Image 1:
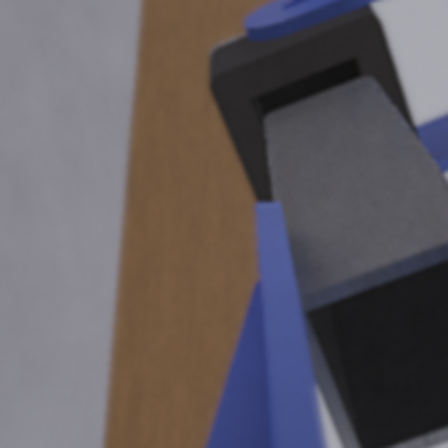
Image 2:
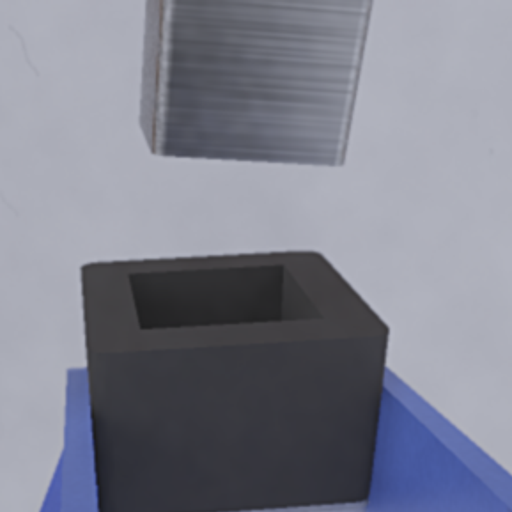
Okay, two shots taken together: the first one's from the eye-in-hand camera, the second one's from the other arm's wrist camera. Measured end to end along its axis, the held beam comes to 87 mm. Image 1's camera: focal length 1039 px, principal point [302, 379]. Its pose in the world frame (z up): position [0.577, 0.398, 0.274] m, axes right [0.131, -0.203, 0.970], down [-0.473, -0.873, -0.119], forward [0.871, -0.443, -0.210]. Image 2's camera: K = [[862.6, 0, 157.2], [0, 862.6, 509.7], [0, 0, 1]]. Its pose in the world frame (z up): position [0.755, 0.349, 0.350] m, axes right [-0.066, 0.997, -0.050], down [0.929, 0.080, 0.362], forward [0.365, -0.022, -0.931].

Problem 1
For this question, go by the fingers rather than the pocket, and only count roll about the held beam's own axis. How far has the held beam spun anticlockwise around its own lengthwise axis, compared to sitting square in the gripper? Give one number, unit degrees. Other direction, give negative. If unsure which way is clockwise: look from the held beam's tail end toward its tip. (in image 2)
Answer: +18

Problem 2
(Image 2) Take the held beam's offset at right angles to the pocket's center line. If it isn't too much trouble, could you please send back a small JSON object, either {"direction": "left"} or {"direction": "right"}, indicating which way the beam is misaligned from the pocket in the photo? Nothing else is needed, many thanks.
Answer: {"direction": "right"}

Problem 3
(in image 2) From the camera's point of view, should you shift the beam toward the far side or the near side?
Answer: The far side
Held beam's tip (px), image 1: [336, 150]
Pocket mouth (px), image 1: [322, 129]
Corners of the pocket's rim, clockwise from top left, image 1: [249, 98], [356, 56], [391, 159], [290, 198]
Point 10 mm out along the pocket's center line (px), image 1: [327, 147]
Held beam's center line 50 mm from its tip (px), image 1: [371, 238]
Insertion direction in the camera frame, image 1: [-0.08, -0.51, 0.86]
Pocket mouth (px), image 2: [218, 294]
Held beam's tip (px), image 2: [234, 142]
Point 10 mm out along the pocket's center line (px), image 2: [219, 210]
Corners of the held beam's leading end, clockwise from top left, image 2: [138, 121], [302, 131], [347, 167], [152, 155]
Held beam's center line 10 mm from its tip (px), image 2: [246, 39]
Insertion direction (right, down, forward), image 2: [0.03, 0.84, 0.54]
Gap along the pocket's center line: 0.017 m
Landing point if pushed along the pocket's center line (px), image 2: [232, 297]
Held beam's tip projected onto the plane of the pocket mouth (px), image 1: [327, 120]
